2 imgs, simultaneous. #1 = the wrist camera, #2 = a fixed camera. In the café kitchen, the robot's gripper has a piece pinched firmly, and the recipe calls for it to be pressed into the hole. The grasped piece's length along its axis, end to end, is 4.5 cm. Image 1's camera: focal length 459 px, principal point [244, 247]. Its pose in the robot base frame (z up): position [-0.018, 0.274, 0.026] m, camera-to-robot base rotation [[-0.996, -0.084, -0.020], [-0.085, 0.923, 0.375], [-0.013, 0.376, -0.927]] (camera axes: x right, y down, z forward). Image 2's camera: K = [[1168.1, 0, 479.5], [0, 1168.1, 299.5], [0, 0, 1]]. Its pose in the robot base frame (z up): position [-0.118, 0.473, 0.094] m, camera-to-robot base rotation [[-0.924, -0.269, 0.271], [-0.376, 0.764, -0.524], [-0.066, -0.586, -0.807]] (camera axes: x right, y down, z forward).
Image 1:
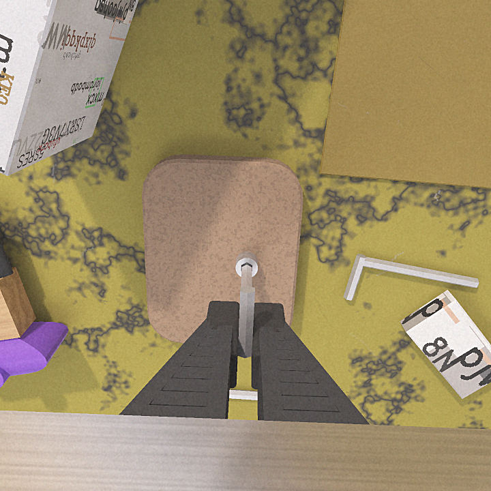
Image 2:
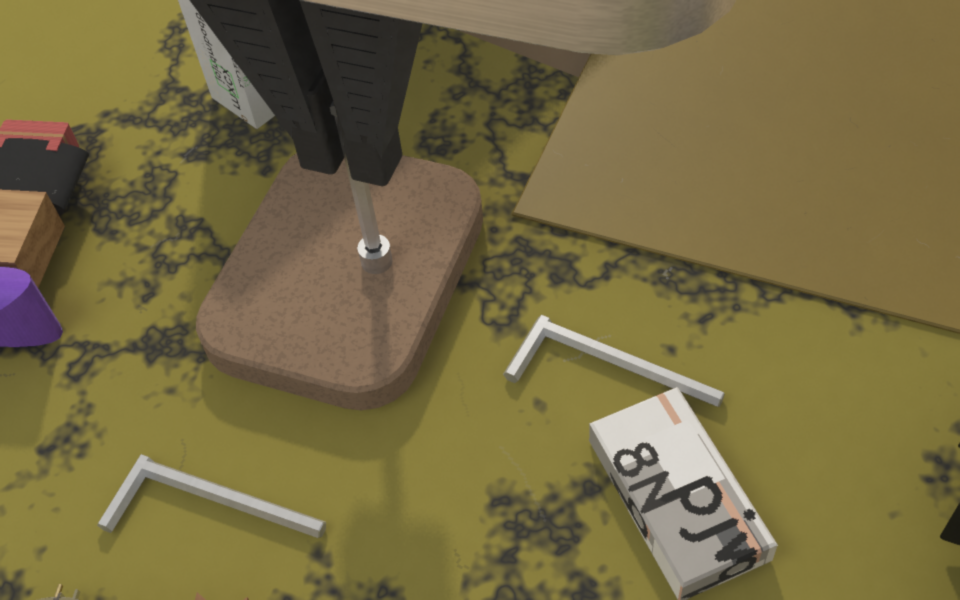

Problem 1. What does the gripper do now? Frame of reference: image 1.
It's lined up and straight, so slide it straight in.
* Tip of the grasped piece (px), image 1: [246, 269]
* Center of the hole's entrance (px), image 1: [246, 268]
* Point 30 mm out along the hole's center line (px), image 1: [245, 316]
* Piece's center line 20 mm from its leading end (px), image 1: [246, 299]
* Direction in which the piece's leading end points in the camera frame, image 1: [0.01, -0.38, 0.93]
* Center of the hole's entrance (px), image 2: [373, 246]
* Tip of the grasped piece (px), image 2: [372, 243]
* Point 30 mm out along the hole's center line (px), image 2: [352, 154]
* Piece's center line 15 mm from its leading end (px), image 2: [362, 199]
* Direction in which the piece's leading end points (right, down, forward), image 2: [0.07, 0.59, 0.81]
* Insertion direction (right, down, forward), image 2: [0.07, 0.59, 0.81]
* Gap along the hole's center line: 1.1 mm
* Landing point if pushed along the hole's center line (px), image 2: [373, 246]
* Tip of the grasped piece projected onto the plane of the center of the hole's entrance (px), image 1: [246, 268]
